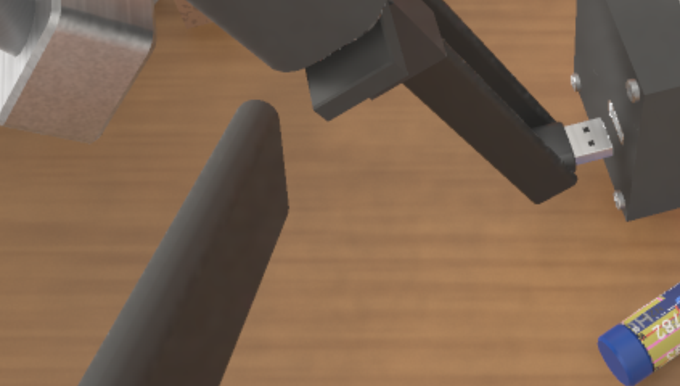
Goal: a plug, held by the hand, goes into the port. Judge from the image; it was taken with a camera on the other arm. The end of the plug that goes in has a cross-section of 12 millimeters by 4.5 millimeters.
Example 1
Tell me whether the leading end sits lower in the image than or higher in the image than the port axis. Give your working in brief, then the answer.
Leading end at (606, 136), port at (615, 122)
Gap along the axis ≈ 4.3 mm
Pushed straight in, it lands at (620, 132)
Its miss has a component of 11.6 px down in the image
Scale that way ≈ 3.31 px/mm
Offset = 11.6 / 3.31 = 3.5 mm
Answer: lower

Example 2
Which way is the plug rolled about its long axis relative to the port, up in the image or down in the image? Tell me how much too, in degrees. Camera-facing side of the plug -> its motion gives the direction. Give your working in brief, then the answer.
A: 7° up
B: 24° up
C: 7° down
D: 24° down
Across its leading end, its midline runs from (600, 121) to (613, 151)
Matched to the port, that would run from (600, 119) to (613, 152)
So it's rolled about 7° up in the image
Answer: A

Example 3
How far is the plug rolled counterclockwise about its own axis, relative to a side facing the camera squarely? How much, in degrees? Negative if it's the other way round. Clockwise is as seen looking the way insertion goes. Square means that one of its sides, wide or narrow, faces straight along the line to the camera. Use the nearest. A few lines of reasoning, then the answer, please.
Across its leading end, its midline runs from (600, 121) to (613, 151)
Square to the camera, that would run from (601, 116) to (612, 155)
So it's rolled about 36° counterclockwise
Answer: 36
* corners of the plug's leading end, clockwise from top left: (600, 116), (613, 147), (613, 156), (600, 125)
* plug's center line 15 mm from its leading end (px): (559, 148)
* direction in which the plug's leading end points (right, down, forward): [0.96, -0.25, 0.12]
